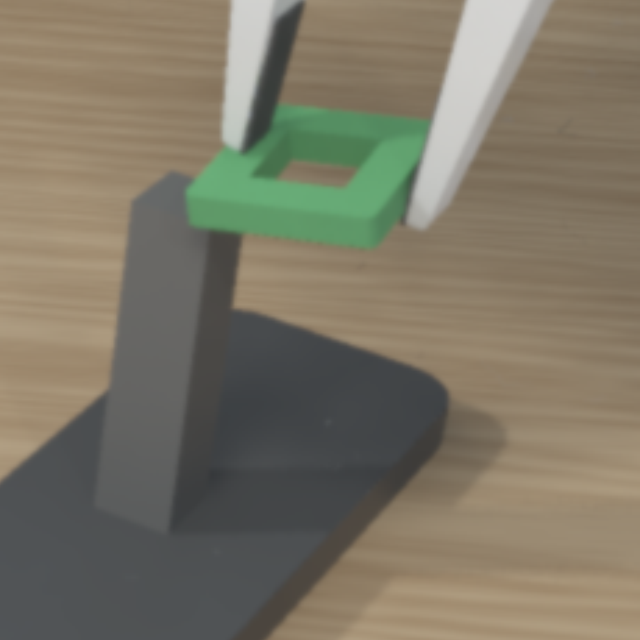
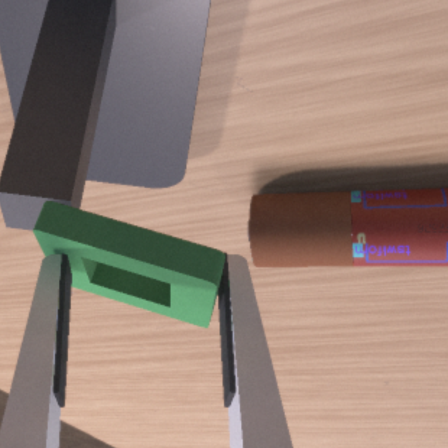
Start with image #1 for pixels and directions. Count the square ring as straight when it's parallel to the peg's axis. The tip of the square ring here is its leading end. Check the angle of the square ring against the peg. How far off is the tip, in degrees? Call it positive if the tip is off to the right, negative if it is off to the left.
+13°
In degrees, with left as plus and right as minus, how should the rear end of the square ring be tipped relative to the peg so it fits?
-13°
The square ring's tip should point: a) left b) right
a
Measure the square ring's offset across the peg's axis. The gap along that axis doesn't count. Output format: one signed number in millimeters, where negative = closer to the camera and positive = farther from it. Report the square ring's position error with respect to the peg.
-4
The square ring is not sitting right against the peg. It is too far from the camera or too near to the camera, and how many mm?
Too near to the camera, by 4 mm.
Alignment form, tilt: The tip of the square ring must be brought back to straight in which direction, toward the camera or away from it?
The tip must be brought back 3° toward the camera.
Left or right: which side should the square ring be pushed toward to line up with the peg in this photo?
left
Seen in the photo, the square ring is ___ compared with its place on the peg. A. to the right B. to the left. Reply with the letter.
A
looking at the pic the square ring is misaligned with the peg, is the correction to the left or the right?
to the left
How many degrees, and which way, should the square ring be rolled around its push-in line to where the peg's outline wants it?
2° clockwise.
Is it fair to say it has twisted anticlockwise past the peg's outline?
Yes
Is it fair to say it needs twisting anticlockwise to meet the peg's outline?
No
